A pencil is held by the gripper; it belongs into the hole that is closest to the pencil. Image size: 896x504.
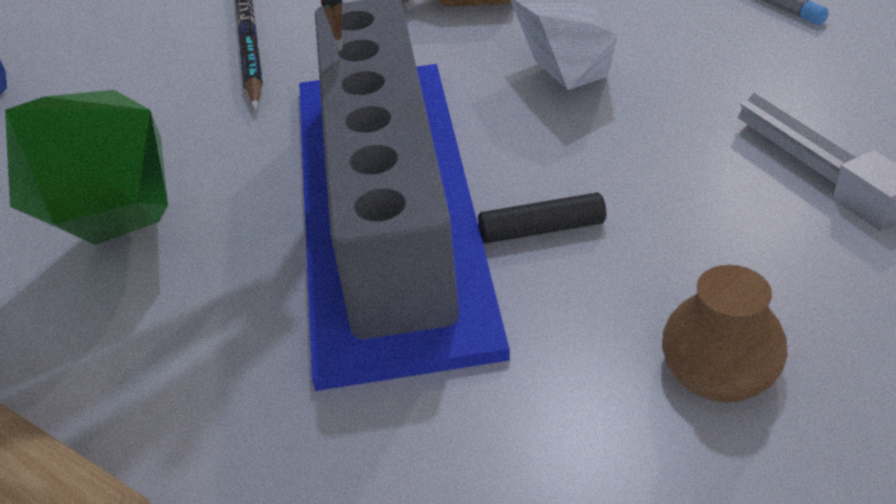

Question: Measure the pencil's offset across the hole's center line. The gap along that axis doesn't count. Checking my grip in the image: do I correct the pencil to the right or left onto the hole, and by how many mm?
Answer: Right, 5.8 mm
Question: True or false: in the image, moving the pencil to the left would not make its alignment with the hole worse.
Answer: False
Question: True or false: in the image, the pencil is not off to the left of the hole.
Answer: False
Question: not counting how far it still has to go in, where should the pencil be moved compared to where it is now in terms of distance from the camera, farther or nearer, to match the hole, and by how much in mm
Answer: farther, 2.7 mm
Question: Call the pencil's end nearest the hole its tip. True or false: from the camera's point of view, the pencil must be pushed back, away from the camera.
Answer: True
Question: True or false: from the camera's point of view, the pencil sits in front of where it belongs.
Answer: True
